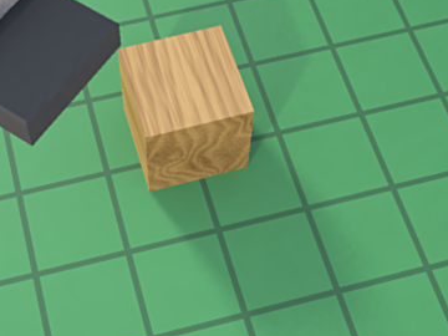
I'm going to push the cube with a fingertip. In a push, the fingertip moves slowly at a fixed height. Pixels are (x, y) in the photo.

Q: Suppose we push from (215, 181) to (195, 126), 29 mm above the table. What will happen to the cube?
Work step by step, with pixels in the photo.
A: In the photo, it goes mostly up.
The center of mass is at (184, 109). Projected to the push's height, it's at (184, 93).
The push's line passes through the center of mass.
Pushing up, through the center of mass, slides it with almost no turn.
Answer: It slides along with almost no turn.
